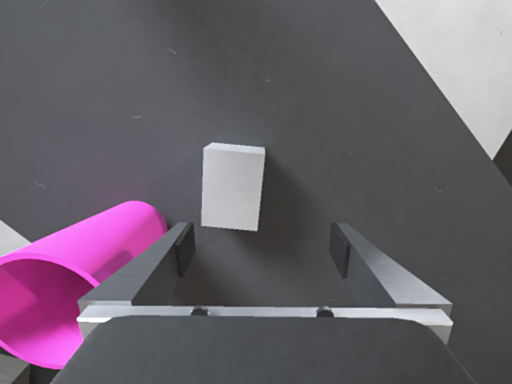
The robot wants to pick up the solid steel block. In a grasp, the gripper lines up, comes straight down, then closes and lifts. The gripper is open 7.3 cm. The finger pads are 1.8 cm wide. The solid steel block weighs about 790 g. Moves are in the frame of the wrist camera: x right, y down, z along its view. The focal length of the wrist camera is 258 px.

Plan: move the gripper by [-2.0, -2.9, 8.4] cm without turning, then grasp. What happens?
It's held firmly, and lifts cleanly.

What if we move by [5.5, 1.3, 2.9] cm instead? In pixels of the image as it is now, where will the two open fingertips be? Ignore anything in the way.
[289, 248] and [402, 248]

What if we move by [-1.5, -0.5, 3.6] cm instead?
[185, 220] and [292, 220]

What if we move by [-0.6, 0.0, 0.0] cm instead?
[184, 236] and [319, 237]

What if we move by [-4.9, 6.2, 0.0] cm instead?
[104, 350] and [238, 352]
